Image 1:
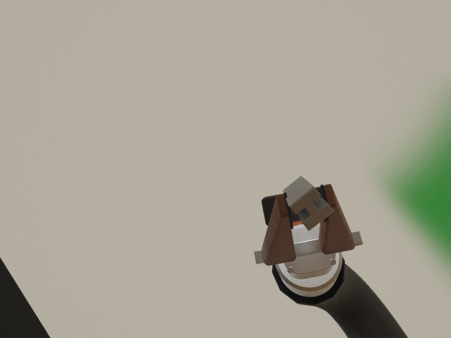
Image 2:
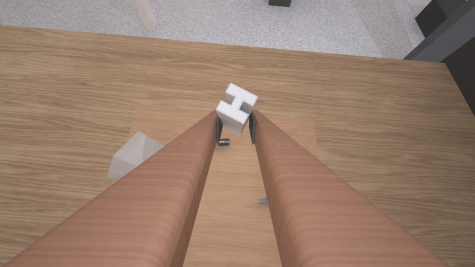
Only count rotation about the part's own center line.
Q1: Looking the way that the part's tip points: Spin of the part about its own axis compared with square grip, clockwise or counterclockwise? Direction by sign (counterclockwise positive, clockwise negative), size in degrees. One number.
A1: -26
